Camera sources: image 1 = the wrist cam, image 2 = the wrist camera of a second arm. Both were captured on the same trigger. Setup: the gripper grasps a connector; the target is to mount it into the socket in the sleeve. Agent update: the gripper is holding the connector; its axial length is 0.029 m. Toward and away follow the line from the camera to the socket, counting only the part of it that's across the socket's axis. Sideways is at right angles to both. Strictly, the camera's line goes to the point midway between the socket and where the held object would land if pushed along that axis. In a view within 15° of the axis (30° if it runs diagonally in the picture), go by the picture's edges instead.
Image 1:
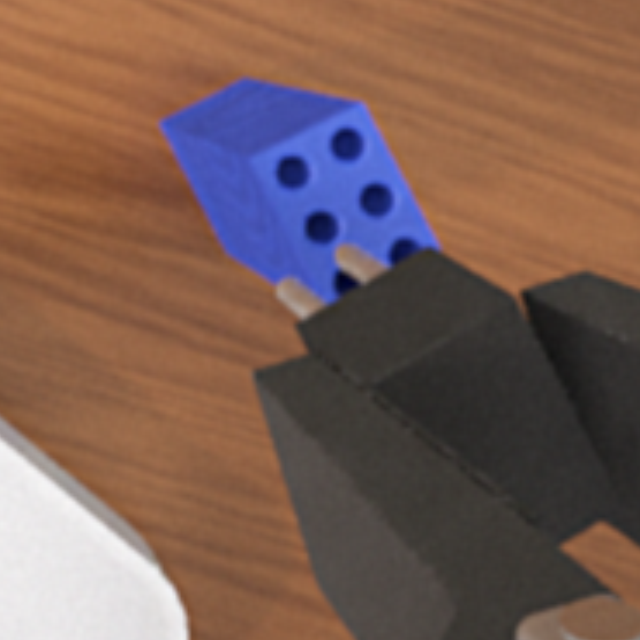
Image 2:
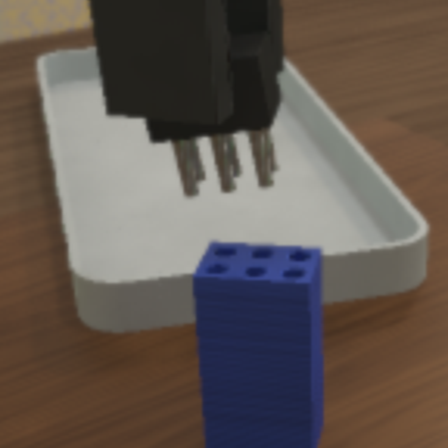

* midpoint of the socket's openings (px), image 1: (351, 214)
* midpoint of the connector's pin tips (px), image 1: (348, 328)
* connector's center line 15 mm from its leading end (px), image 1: (419, 385)
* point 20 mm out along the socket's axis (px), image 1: (425, 246)
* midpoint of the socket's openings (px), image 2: (258, 261)
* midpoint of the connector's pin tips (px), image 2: (232, 182)
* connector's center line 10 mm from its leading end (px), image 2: (221, 138)
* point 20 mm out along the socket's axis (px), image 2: (254, 172)
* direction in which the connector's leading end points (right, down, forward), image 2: [0.16, 0.86, 0.48]
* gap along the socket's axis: 13.1 mm
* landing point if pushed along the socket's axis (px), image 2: (235, 238)
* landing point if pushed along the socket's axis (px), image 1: (306, 300)
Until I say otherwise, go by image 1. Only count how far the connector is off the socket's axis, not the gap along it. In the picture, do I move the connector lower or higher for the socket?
Move it higher in the picture.
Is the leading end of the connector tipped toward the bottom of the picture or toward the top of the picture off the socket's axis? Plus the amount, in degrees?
5° up
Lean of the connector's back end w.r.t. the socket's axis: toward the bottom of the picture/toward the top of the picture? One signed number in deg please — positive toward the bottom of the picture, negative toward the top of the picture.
5
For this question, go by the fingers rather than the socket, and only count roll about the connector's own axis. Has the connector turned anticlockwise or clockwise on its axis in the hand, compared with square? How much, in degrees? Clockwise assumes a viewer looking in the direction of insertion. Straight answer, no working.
13° anticlockwise
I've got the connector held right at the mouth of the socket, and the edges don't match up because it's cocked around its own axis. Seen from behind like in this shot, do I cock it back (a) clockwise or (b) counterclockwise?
a
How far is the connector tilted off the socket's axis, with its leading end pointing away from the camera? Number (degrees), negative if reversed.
-8
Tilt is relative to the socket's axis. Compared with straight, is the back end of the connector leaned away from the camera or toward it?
Away from the camera
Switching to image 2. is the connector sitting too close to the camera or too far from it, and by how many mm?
too far from the camera, 11.7 mm
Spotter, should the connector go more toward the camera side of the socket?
Yes
